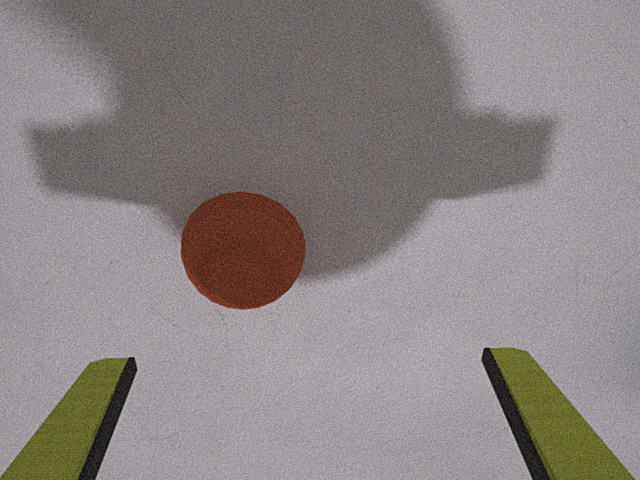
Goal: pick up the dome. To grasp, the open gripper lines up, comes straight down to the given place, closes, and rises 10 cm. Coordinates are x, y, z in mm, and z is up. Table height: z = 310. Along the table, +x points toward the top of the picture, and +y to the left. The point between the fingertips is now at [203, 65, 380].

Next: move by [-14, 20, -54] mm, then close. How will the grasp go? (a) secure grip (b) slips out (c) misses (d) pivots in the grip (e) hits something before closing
b

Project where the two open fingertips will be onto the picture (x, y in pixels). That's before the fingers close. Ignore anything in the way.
[130, 280] and [367, 274]

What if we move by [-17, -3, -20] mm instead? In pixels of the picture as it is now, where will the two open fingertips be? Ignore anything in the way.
[178, 357] and [461, 349]
